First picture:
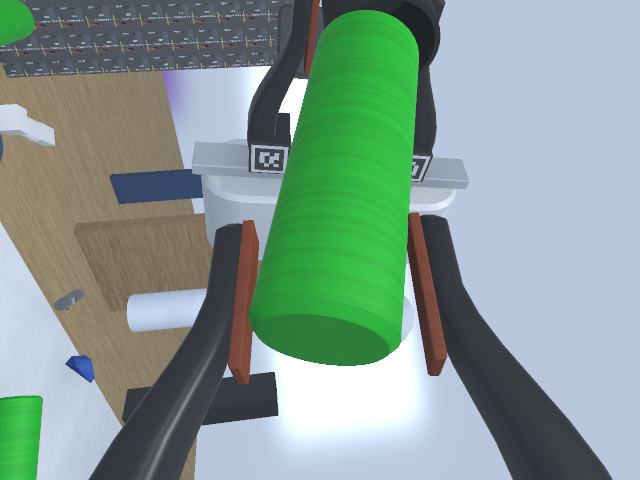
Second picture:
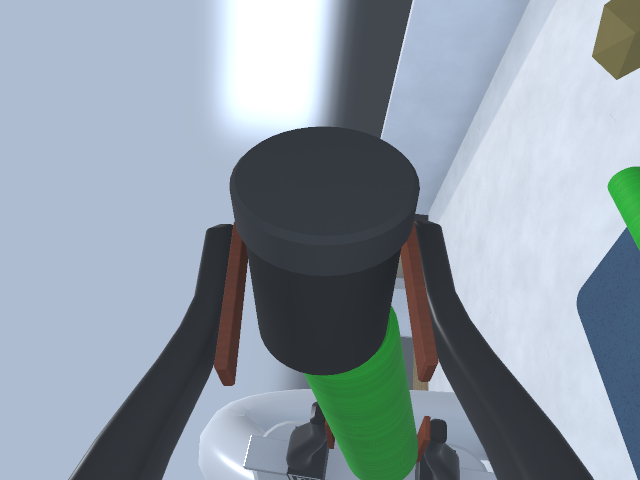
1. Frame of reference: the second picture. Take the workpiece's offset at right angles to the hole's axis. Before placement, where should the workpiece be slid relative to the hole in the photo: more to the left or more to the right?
It should be slid more to the left.

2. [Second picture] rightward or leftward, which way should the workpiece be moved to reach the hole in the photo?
leftward

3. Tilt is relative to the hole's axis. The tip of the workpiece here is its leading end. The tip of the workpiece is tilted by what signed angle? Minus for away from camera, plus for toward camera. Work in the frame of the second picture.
+2°

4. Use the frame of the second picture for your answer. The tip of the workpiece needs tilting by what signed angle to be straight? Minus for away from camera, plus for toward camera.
-2°

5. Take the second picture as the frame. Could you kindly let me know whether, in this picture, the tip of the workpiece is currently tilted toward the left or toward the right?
The tip is tilted toward the left.
